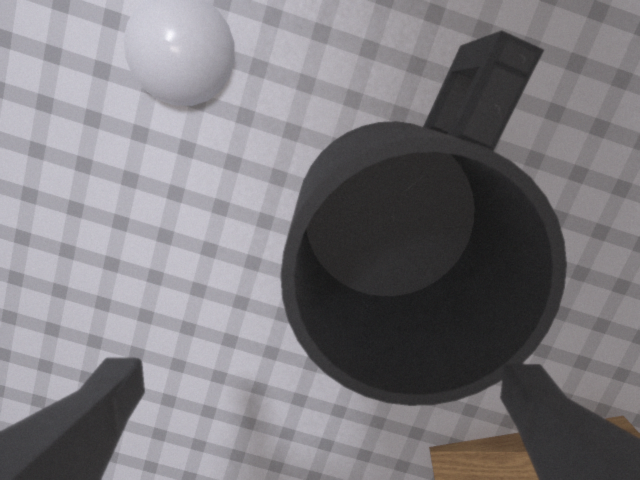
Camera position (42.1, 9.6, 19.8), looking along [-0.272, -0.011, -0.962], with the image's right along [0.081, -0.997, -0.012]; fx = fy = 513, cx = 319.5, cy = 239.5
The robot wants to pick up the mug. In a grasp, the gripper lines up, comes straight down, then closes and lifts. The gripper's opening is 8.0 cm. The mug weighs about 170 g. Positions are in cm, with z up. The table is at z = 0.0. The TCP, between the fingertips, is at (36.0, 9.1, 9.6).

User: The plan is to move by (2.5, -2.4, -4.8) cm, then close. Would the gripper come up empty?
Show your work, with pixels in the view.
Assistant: Open fingertips: (278, 225) and (543, 229)
Their height above the table: 4.8 cm
Way in: clear.
The fingers overlap it by 2.7 cm from their tips.
Width at the pads: 7.0 cm
Once gripped, the pads press on it head-on.
Weight: about 170 g
Center of mass: (407, 220), 0.2 cm horizontally from the middle of where it's gripped
The pads can hold that.
Answer: No
